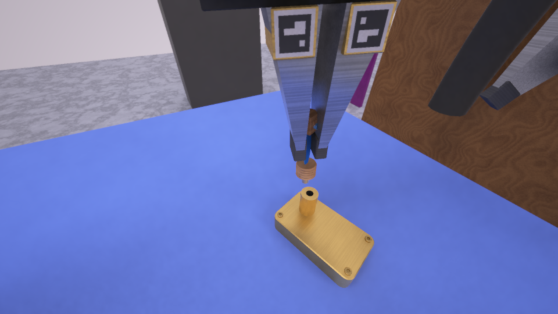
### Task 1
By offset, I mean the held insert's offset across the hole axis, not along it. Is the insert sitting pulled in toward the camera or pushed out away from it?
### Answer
Pulled in toward the camera, 1.7 mm.

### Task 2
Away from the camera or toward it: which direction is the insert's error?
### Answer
Toward the camera.

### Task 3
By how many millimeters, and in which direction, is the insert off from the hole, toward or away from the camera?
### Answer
1.7 mm toward the camera

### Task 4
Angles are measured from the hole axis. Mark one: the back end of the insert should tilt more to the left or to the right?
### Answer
right

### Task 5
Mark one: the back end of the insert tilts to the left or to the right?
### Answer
left

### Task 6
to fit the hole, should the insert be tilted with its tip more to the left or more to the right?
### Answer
left

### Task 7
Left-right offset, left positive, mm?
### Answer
5.3 mm

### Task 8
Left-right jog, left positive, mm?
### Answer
-5.3 mm
